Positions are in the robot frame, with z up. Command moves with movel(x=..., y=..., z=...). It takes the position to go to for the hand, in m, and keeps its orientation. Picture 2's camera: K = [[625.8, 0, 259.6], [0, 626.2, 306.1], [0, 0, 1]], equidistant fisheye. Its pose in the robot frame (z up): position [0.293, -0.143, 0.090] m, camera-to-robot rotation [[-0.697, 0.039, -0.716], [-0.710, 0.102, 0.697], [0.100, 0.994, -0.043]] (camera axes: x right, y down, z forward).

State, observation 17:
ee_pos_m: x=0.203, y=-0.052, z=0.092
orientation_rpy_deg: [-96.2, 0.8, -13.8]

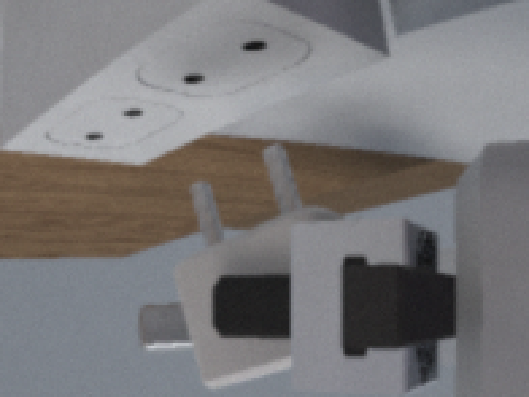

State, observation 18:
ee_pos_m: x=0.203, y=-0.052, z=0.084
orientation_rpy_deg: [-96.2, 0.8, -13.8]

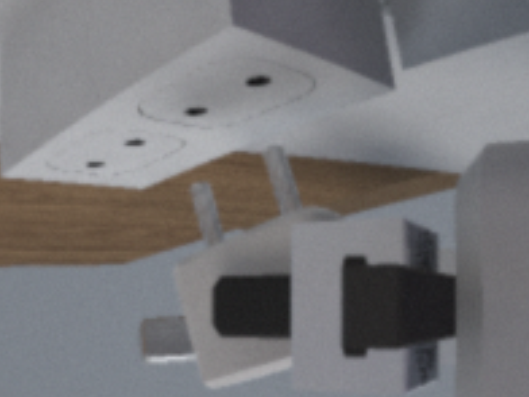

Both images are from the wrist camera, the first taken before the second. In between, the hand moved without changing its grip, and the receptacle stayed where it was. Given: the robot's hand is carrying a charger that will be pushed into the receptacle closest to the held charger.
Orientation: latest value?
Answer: [-96.2, 0.8, -13.8]

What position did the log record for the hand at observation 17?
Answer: x=0.203, y=-0.052, z=0.092
